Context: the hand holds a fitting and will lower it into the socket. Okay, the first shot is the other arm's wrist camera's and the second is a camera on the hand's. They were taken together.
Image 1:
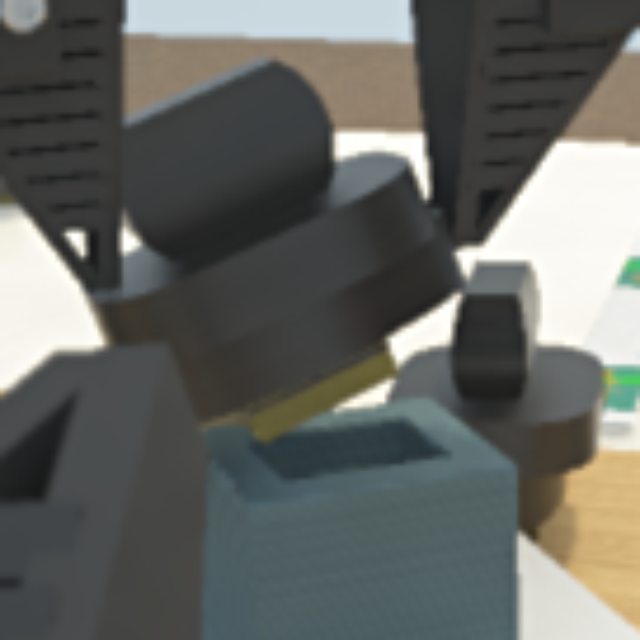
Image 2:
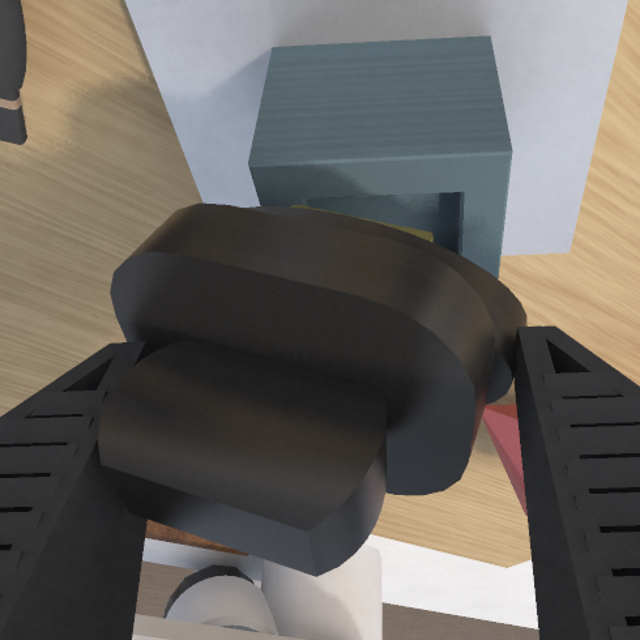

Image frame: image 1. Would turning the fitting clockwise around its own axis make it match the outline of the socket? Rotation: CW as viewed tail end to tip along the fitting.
No
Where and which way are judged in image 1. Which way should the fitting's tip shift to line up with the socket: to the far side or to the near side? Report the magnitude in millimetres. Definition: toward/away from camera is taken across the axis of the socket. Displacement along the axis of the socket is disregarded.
Near side, 1.4 mm
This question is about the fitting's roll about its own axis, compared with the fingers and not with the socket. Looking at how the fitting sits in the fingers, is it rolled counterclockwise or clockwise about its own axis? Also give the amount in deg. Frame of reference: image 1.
Clockwise, 4 degrees
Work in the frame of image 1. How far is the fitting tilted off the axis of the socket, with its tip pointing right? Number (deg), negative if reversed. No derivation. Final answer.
20
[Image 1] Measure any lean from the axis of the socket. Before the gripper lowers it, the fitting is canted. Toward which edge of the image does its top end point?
Left
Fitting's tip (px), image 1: (317, 399)
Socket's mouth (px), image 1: (346, 446)
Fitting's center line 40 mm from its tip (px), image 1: (204, 129)
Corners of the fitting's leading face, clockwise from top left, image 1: (238, 421), (367, 359), (398, 377), (264, 442)
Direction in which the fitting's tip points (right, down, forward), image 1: [0.34, 0.90, 0.28]
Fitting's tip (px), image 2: (364, 259)
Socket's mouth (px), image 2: (386, 240)
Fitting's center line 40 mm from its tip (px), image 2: (235, 479)
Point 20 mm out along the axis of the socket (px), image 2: (386, 341)
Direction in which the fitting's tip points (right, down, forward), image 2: [0.31, -0.67, 0.67]
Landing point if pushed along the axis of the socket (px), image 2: (365, 229)
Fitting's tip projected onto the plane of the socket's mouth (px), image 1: (318, 444)
